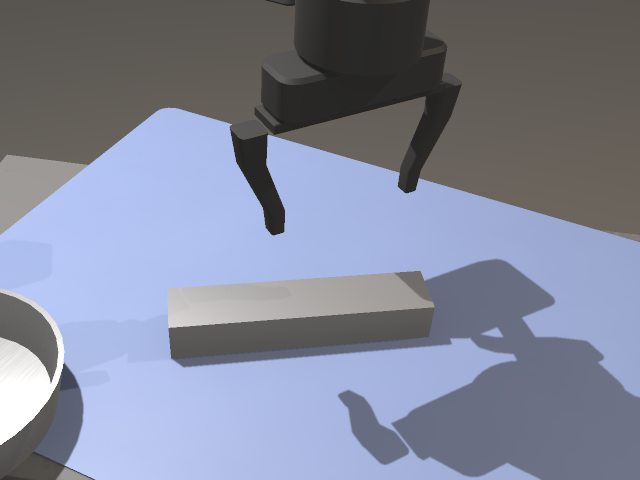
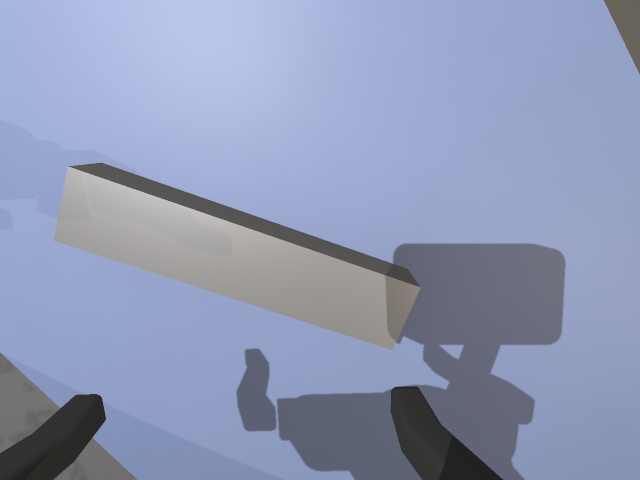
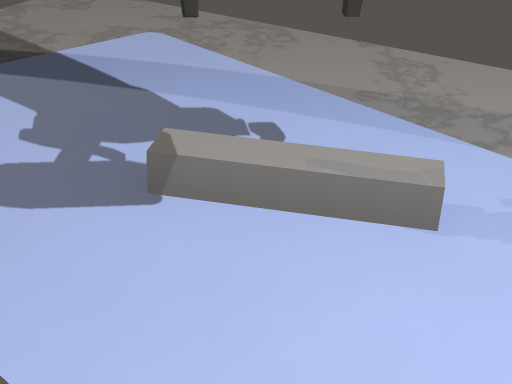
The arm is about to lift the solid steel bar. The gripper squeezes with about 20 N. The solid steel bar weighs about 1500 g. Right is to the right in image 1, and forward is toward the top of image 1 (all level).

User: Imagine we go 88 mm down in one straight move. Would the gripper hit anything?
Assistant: Yes.
